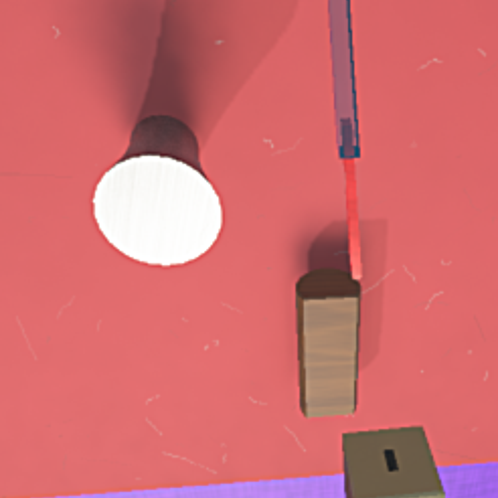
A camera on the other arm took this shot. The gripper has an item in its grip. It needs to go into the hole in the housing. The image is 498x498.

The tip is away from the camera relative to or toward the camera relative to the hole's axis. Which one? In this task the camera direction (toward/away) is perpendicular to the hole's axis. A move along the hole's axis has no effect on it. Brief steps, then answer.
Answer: Tip at (356, 271), hole at (390, 460)
Gap along the axis ≈ 25.9 mm
Pushed straight in, it lands at (361, 450)
Its miss has a component of 9.7 px away from the camera
Scale that way ≈ 4.68 px/mm
Offset = 9.7 / 4.68 = 2.1 mm
So: away
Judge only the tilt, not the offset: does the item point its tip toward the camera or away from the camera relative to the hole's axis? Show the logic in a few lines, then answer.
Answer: If it were straight, the item would be seen about 66° from end-on
It's seen about 69° from end-on
Its rear end leans 69 - 66 = 3° away from the camera, so its tip points toward the camera
So: toward
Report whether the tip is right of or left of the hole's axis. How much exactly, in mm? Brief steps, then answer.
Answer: Tip at (356, 271), hole at (390, 460)
Gap along the axis ≈ 25.9 mm
Pushed straight in, it lands at (361, 450)
Its miss has a component of 29.4 px left
Scale that way ≈ 7.52 px/mm
Offset = 29.4 / 7.52 = 3.9 mm
So: left, 3.9 mm
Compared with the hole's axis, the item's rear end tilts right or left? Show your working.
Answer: Tip at (356, 271)
20 mm back along its center line: (343, 81)
If it were straight, that would be at (350, 83)
The difference has a component of 6.9 px left
At about 10.08 px/mm, that's 6.9 / 10.08 = 0.7 mm
Its rear end leans asin(0.7 / 20) = 2° that way, so its tip points right
So: left
